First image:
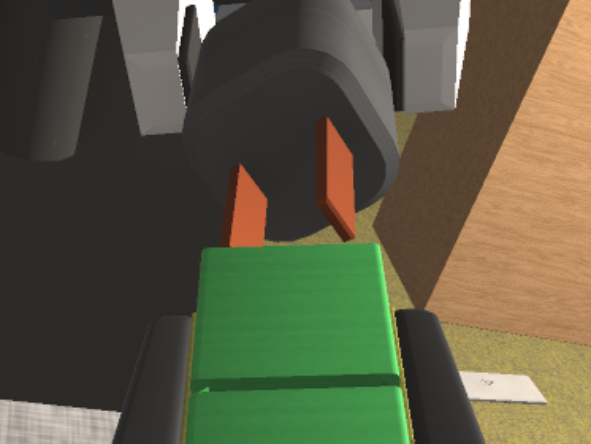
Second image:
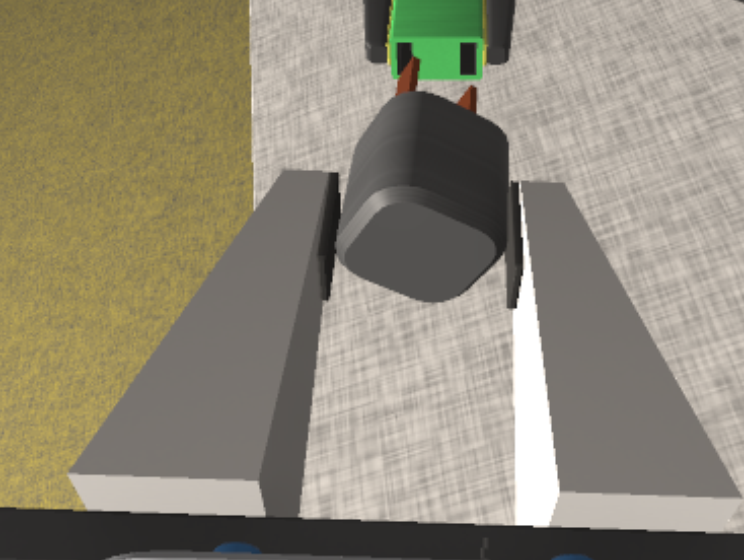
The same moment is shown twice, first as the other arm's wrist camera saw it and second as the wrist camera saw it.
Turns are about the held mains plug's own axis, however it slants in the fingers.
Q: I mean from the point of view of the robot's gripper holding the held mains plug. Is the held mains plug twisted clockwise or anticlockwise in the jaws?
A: clockwise
